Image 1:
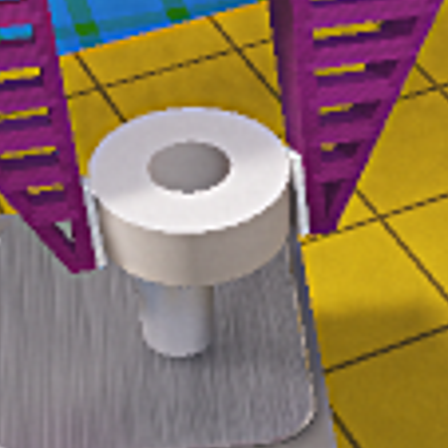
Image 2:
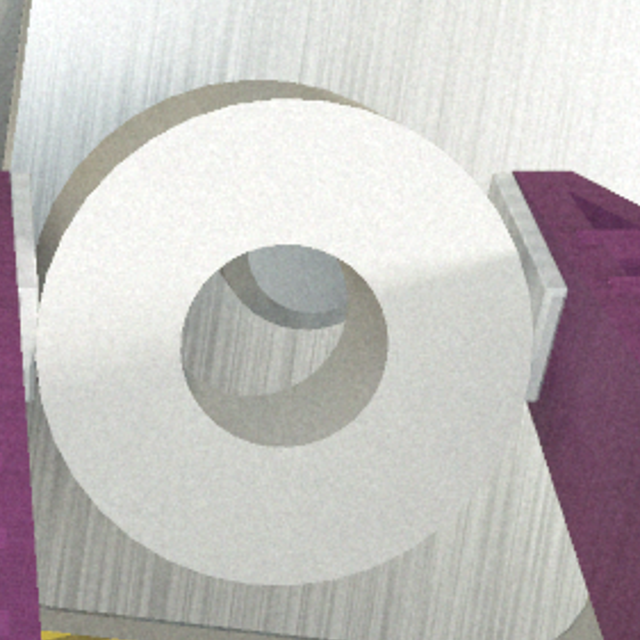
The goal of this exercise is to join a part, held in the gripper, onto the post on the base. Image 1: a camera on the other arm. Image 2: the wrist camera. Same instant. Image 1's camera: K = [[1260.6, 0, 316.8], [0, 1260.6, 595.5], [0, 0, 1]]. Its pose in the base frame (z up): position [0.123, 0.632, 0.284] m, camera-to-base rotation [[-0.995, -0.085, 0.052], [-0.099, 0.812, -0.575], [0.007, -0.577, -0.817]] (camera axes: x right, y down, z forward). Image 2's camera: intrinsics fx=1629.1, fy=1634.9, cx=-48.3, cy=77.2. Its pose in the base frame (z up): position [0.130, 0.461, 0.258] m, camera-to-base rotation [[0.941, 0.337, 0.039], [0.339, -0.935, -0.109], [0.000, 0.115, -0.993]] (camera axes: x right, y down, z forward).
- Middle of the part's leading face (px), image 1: (194, 222)
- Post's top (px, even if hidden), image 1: (171, 250)
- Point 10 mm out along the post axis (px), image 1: (166, 207)
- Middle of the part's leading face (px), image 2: (253, 303)
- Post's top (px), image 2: (313, 248)
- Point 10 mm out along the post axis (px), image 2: (342, 277)
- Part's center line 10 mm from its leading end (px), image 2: (277, 337)
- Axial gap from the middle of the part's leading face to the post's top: 2.4 mm
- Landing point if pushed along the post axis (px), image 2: (247, 296)
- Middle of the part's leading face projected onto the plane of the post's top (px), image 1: (195, 233)

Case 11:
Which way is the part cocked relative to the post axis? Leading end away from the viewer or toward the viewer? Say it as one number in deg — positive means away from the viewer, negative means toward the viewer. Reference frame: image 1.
0

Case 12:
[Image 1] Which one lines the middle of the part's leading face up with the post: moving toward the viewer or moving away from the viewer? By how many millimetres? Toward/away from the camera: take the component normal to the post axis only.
Toward, 4.6 mm

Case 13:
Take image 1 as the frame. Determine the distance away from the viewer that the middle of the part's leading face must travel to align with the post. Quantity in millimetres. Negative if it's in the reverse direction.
-4.6

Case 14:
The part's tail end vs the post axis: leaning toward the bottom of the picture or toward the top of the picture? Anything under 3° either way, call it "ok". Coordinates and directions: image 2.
ok
